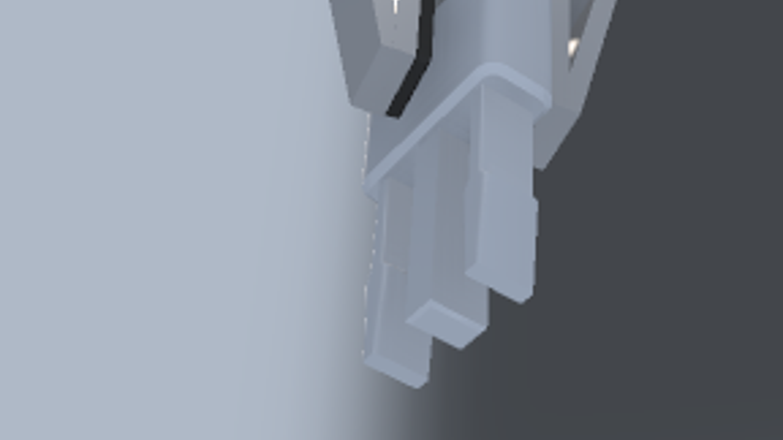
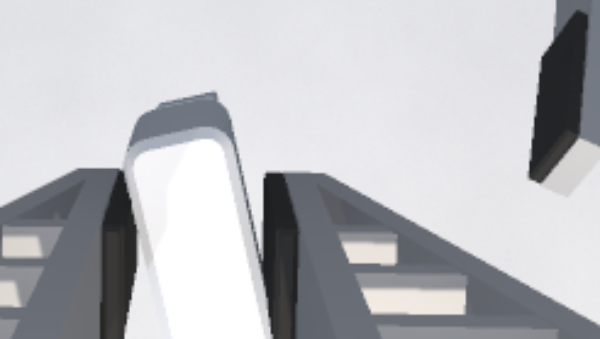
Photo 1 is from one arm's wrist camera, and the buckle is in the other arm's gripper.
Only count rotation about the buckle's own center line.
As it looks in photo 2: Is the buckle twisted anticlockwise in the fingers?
yes
